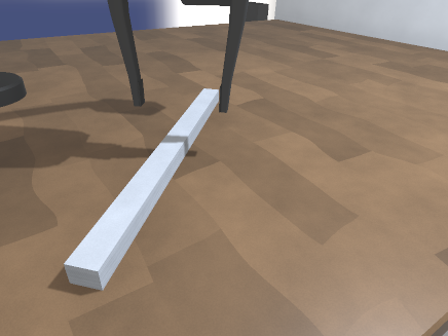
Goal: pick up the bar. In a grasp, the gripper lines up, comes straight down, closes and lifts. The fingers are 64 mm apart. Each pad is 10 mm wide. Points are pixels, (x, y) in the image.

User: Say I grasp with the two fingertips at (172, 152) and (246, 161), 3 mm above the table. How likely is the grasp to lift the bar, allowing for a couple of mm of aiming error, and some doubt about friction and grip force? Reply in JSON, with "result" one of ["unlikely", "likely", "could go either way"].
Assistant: {"result": "unlikely"}
